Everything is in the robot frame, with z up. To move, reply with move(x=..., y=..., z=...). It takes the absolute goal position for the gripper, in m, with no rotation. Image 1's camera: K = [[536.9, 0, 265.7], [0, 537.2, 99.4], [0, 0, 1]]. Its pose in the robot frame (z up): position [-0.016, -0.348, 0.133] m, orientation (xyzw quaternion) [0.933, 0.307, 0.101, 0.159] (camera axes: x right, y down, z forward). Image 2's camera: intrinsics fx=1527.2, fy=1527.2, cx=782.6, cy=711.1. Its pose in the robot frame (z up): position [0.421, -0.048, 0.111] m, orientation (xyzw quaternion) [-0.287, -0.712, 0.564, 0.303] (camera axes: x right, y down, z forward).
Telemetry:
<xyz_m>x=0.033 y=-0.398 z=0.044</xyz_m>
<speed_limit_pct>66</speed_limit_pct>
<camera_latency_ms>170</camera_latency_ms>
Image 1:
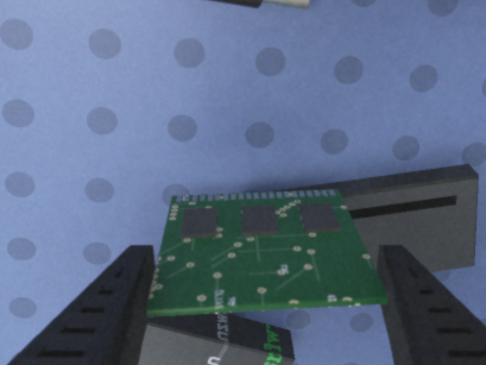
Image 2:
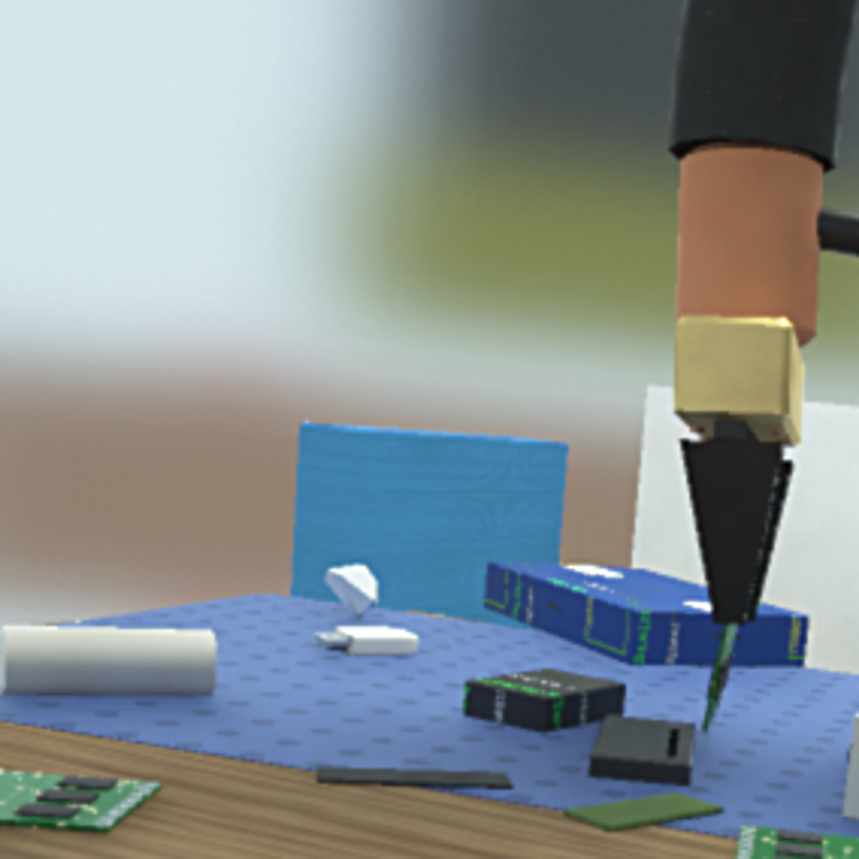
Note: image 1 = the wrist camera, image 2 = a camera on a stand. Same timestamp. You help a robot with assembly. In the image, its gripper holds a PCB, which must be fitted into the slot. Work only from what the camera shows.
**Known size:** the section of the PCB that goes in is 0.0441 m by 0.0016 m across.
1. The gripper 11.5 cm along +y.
move(x=0.033, y=-0.283, z=0.044)
